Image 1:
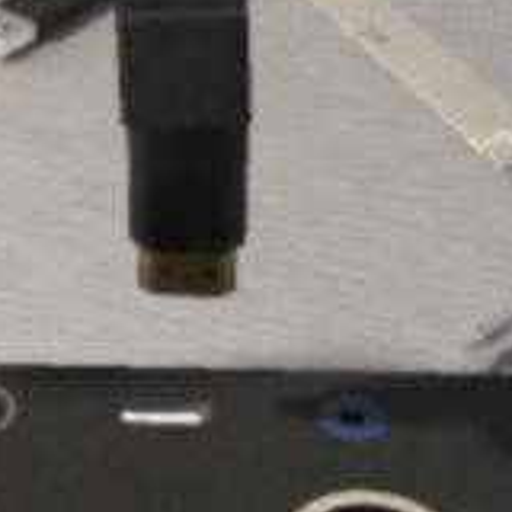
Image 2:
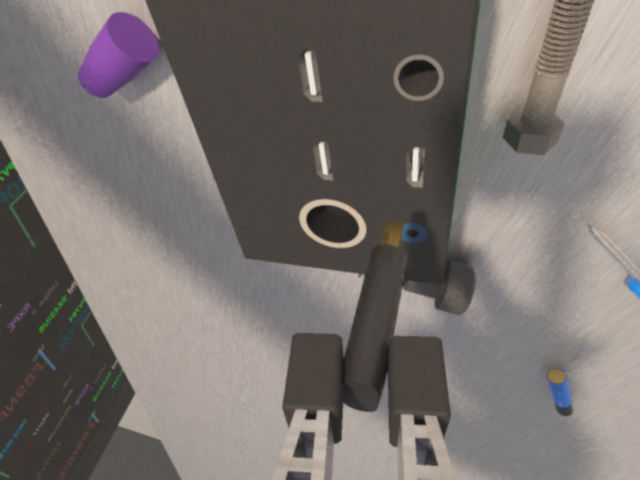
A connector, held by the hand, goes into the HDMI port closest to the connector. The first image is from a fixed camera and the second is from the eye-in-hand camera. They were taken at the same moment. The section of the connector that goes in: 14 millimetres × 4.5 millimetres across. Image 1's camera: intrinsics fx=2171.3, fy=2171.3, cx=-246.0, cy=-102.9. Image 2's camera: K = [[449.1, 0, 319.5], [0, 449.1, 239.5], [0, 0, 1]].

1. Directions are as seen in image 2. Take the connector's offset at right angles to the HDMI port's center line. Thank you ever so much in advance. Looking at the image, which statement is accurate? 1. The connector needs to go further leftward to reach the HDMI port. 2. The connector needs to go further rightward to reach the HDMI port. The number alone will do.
2

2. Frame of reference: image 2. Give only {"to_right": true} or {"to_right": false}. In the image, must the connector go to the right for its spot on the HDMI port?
{"to_right": true}

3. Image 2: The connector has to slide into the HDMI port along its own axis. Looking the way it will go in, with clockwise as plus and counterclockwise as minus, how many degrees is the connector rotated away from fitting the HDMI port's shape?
+2°

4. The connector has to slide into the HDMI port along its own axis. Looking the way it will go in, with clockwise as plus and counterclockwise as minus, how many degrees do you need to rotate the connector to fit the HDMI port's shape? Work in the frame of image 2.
-2°

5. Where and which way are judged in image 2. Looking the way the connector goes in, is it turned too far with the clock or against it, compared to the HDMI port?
With it

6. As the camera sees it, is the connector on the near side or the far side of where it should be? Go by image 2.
the far side

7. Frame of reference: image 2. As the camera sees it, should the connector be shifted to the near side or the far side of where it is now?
the near side

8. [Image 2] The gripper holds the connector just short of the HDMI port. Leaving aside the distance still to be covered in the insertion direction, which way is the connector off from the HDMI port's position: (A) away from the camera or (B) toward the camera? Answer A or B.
A
